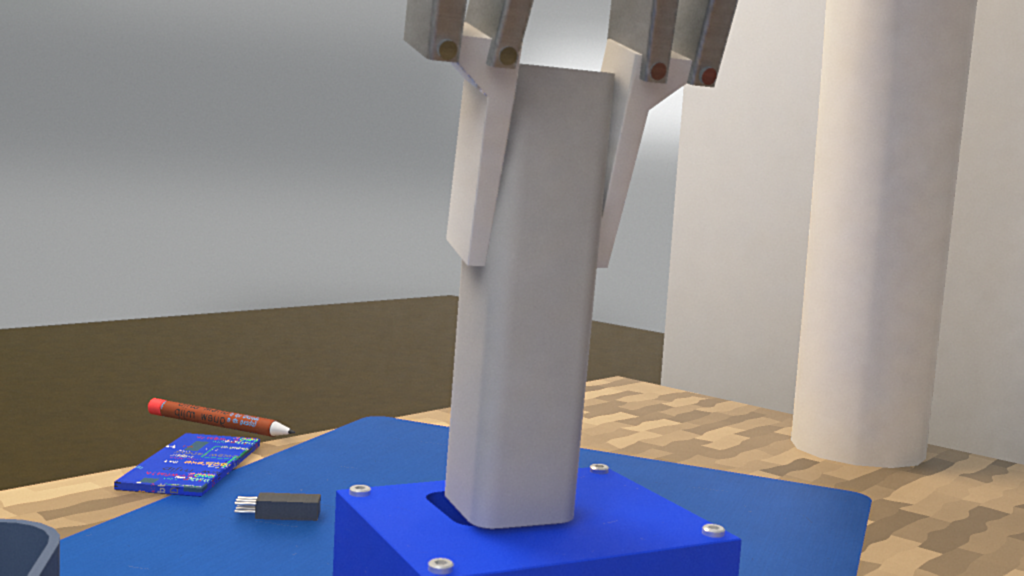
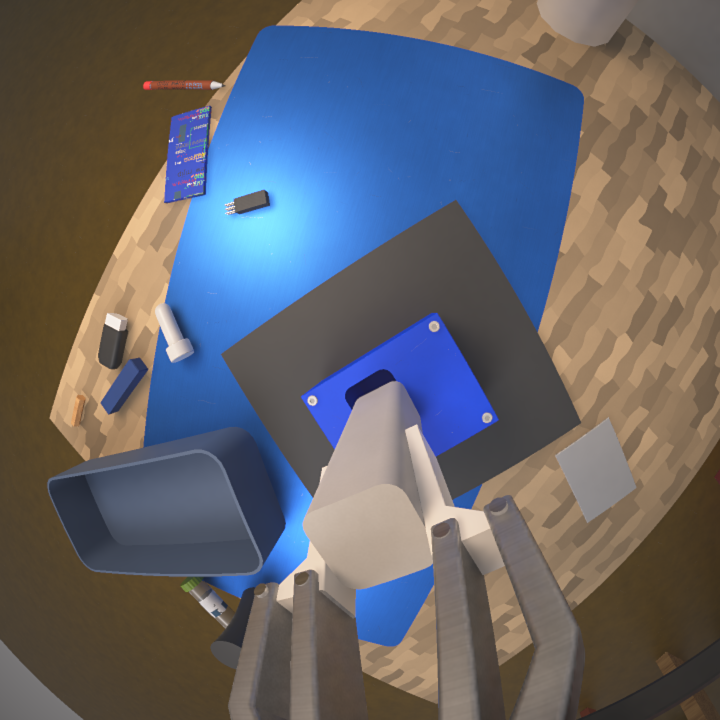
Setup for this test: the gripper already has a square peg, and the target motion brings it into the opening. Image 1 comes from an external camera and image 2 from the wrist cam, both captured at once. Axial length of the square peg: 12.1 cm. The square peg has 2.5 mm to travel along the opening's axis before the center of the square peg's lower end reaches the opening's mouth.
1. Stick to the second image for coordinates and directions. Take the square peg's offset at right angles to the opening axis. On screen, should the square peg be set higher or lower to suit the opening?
higher
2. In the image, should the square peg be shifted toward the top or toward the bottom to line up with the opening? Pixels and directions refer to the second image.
Toward the top
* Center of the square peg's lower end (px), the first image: [508, 504]
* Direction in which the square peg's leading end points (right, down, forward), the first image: [-0.08, 0.98, 0.16]
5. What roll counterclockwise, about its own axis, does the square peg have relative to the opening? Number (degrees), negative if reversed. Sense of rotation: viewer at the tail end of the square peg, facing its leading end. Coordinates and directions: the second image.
-4
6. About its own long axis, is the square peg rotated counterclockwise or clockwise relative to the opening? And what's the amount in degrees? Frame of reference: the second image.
4° clockwise
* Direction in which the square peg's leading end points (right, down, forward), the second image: [0.12, -0.16, 0.98]
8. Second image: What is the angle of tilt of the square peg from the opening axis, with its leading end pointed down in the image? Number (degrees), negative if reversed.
-2
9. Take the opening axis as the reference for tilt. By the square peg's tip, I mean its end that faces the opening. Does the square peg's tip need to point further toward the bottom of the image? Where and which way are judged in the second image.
Yes
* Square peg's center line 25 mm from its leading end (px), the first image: [515, 419]
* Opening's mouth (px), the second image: [377, 402]
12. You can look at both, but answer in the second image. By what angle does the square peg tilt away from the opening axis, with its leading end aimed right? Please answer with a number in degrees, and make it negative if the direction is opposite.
-1
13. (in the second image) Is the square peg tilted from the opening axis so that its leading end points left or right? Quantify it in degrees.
1° left
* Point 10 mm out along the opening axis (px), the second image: [376, 406]
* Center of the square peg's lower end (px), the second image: [387, 413]
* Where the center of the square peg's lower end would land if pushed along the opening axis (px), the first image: [507, 513]
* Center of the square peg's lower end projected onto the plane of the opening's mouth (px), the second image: [388, 412]
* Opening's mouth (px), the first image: [489, 504]
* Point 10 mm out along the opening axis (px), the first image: [491, 471]
